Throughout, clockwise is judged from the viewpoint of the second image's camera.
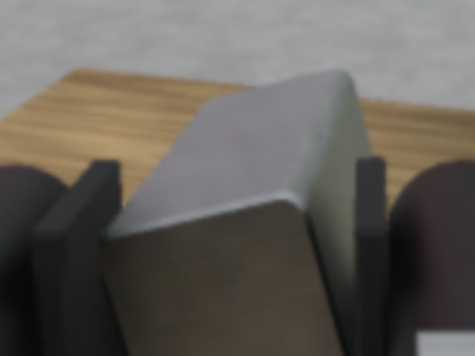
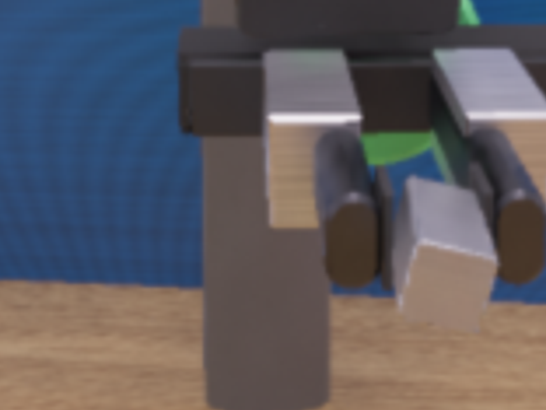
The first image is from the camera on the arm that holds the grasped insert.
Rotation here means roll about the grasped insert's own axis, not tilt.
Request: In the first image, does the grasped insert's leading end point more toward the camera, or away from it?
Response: away
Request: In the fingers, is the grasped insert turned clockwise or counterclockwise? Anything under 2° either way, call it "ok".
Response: clockwise
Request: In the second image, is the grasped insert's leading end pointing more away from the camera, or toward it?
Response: toward
